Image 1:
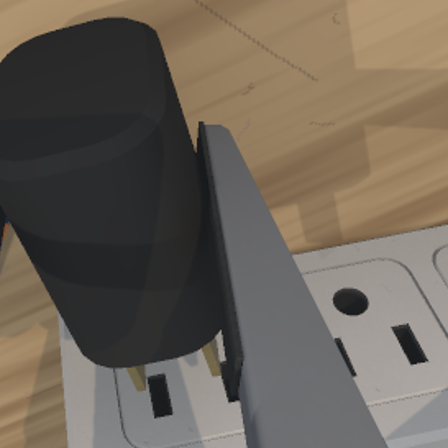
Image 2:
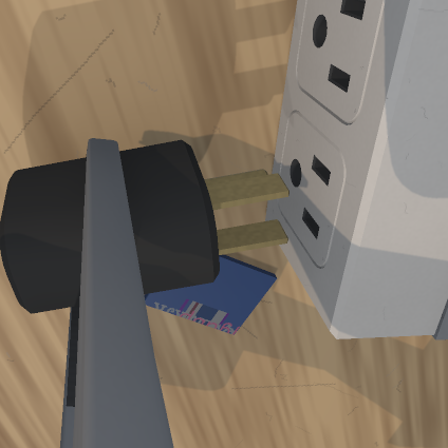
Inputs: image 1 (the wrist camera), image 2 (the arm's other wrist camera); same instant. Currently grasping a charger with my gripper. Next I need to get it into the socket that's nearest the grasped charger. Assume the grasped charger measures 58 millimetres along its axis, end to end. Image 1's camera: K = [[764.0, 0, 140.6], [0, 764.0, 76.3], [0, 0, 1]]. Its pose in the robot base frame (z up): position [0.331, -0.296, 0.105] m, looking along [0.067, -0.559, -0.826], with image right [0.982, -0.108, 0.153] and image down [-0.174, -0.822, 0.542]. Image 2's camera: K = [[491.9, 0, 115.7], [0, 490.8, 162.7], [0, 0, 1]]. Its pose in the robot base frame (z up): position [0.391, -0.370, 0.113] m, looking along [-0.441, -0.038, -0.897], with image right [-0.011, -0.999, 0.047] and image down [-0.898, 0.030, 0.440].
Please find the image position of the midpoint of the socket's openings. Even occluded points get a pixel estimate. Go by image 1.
(189, 362)
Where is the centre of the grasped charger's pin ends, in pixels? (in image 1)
(176, 341)
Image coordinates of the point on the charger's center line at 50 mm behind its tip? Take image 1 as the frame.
(85, 126)
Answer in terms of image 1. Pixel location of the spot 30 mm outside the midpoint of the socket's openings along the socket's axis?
(176, 244)
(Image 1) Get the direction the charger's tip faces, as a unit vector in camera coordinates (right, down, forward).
[0.27, 0.78, 0.56]
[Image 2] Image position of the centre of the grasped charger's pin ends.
(275, 193)
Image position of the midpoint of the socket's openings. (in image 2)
(305, 185)
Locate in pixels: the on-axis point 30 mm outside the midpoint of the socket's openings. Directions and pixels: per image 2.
(168, 189)
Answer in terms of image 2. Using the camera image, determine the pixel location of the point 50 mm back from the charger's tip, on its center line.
(52, 233)
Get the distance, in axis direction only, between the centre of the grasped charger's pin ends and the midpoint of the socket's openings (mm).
6 mm
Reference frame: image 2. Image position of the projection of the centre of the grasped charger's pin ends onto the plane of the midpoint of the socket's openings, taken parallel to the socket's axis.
(304, 192)
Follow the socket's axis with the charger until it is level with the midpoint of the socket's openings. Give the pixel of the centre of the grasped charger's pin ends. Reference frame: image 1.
(179, 363)
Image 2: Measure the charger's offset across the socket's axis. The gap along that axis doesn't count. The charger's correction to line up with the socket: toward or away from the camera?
Toward
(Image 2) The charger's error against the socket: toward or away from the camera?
Away
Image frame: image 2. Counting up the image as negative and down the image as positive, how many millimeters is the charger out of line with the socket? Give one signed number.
+2 mm
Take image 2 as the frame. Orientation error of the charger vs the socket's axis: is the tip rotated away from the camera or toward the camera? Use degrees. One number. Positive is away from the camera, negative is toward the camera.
-5
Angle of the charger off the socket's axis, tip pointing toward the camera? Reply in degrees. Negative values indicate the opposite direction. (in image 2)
5
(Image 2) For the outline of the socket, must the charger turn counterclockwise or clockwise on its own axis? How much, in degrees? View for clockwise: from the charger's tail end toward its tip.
Counterclockwise, 7°
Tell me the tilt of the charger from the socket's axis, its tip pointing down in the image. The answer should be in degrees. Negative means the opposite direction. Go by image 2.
-8
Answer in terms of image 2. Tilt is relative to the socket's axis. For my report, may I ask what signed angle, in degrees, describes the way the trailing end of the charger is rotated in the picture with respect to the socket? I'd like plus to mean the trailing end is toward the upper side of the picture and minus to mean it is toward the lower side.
-8°
